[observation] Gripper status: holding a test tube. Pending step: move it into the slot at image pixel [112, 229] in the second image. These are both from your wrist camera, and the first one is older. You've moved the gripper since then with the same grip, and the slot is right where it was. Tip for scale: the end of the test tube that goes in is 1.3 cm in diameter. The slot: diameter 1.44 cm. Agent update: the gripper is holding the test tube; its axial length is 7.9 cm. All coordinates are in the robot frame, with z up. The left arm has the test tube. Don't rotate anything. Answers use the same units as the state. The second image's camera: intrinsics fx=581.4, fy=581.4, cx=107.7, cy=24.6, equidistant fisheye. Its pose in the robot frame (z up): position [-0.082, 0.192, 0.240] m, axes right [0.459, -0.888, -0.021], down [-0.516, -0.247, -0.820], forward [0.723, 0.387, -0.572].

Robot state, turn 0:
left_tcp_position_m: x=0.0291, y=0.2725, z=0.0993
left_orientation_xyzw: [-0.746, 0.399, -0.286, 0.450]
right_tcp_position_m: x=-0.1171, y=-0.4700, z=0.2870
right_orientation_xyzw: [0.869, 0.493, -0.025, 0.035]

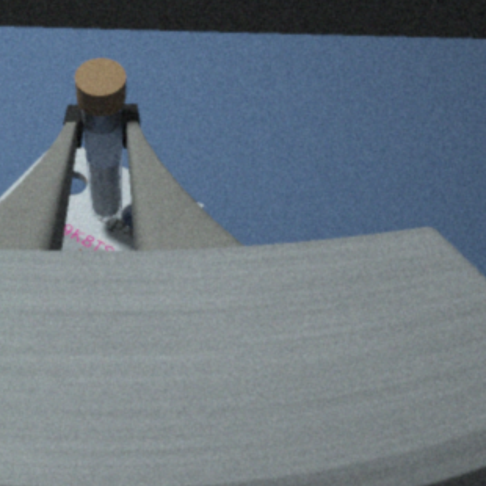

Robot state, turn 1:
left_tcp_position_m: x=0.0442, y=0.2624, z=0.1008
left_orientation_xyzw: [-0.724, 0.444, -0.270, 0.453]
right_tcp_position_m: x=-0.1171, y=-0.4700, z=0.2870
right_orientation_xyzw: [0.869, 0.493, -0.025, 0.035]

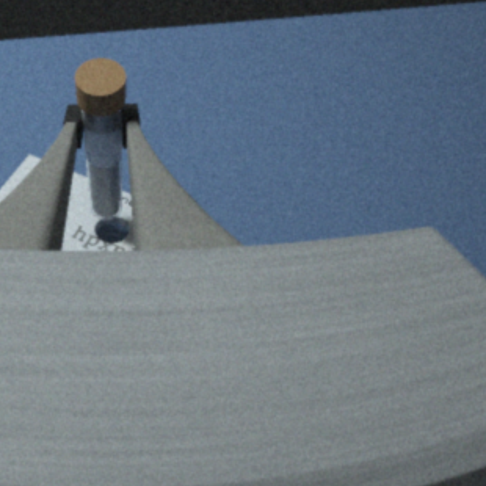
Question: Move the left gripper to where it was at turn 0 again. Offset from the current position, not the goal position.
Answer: x=-0.0151, y=0.0101, z=-0.0015
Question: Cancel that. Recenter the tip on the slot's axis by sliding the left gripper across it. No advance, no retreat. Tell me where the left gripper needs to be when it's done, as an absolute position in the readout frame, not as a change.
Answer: x=0.0437, y=0.2597, z=0.1008
